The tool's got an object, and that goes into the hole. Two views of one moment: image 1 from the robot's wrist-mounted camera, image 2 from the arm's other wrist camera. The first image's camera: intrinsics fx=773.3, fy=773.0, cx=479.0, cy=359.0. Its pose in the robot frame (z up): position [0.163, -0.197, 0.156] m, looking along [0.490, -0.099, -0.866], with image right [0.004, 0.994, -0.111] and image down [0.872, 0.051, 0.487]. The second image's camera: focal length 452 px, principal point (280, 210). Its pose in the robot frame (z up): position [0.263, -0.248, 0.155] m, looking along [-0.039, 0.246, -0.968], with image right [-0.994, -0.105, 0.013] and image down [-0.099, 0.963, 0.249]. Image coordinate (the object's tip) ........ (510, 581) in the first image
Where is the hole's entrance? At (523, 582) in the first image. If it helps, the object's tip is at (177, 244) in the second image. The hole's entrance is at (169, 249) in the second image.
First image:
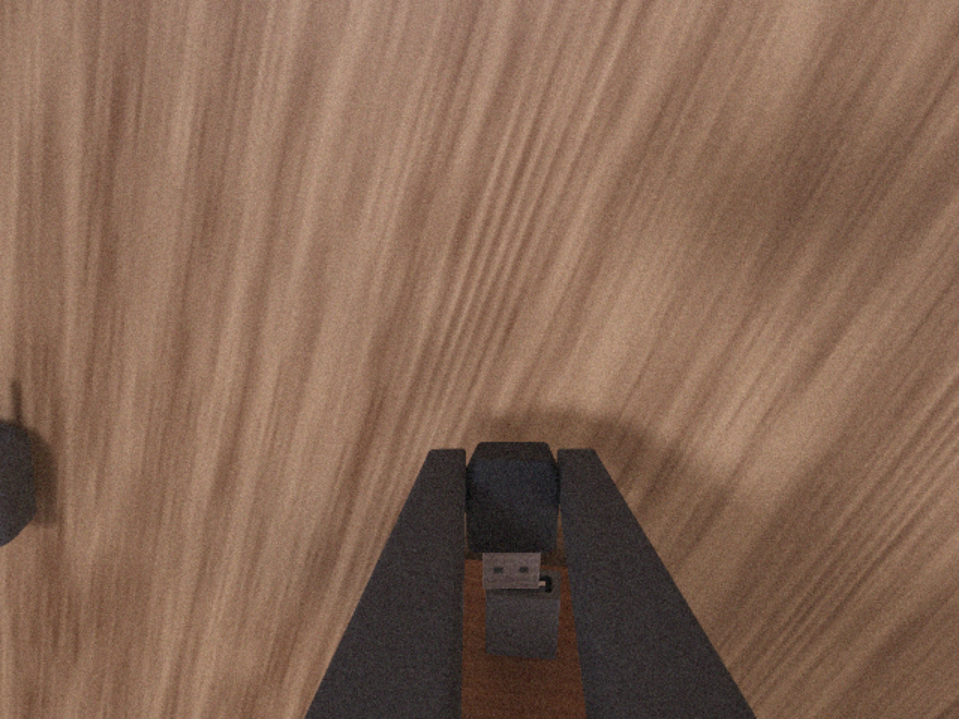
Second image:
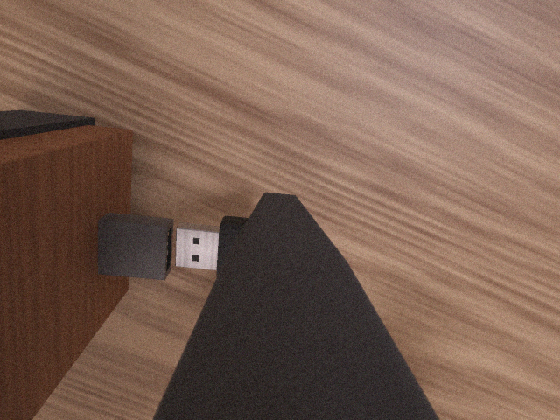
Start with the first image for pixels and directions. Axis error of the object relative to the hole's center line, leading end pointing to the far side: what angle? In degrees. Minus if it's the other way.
1
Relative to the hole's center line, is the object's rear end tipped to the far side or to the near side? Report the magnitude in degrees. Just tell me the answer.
1 degree to the near side
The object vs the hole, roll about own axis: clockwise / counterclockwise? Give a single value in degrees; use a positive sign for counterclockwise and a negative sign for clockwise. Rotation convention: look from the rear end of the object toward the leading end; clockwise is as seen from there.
6
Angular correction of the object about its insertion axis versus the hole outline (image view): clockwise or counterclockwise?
clockwise
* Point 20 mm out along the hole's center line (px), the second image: (238, 255)
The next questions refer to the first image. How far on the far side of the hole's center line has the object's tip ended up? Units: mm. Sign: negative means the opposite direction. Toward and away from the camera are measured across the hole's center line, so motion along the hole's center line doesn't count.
-2.6
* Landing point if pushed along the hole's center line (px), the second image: (167, 243)
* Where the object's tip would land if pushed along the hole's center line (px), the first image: (510, 590)
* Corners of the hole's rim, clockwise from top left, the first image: (496, 572), (552, 576), (551, 593), (494, 588)
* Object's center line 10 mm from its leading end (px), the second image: (212, 247)
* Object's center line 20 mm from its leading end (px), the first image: (511, 510)
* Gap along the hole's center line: 2.8 mm
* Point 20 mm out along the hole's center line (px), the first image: (526, 511)
